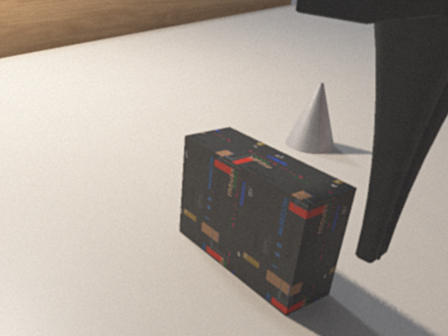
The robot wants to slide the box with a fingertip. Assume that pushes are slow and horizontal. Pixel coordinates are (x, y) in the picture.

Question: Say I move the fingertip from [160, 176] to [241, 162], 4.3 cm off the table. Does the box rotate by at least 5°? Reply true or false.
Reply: true
